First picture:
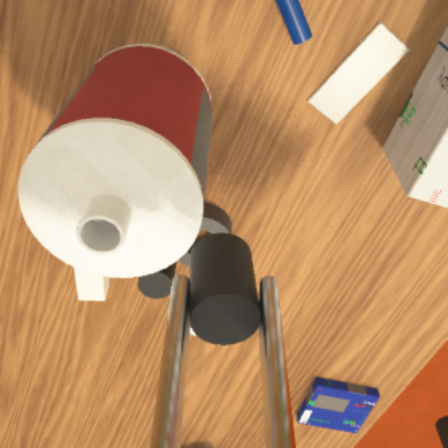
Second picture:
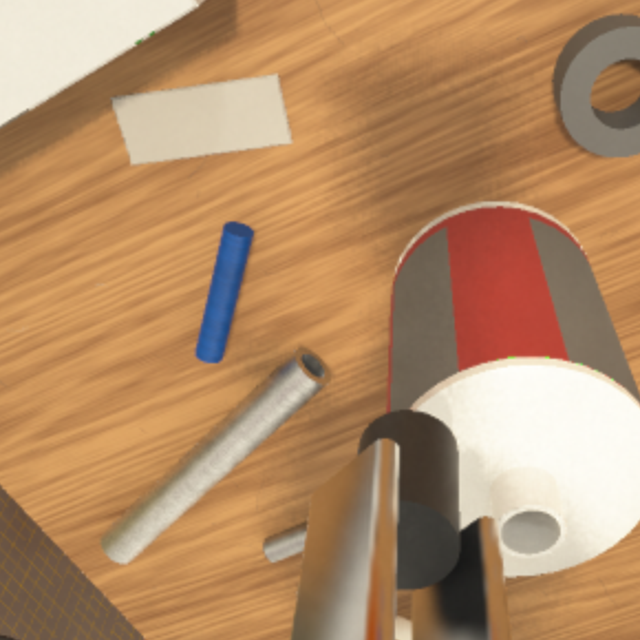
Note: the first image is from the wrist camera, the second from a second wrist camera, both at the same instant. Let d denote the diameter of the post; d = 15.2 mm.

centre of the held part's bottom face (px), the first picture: [220, 257]
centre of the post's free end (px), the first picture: [100, 235]
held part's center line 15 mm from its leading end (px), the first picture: [223, 291]
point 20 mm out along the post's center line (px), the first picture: [84, 278]
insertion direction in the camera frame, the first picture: [0.01, -0.53, 0.85]
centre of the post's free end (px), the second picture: [530, 532]
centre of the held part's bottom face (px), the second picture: [408, 451]
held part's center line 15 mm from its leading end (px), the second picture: [404, 503]
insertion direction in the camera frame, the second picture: [0.00, -0.54, 0.84]
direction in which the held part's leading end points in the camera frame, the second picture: [0.04, -0.48, 0.87]
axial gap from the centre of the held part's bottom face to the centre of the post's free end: 7 mm
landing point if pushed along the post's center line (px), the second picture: [408, 427]
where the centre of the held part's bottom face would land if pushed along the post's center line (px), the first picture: [221, 242]
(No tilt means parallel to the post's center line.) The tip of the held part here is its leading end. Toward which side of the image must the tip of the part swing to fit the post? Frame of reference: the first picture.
Right
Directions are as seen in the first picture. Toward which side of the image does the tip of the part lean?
Left
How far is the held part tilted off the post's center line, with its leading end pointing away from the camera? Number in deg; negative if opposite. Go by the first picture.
0
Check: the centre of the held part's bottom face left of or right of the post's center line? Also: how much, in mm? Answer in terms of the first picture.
37 mm right
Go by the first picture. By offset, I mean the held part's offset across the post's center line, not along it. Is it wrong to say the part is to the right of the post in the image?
No
